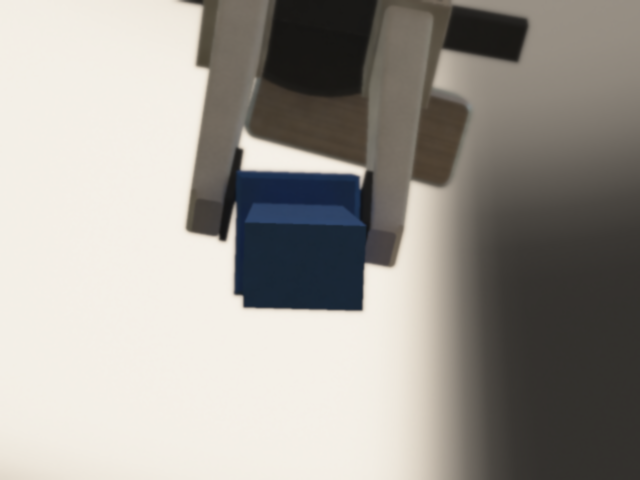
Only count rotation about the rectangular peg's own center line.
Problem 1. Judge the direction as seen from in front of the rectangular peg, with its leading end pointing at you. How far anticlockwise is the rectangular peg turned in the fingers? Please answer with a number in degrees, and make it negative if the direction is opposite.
8
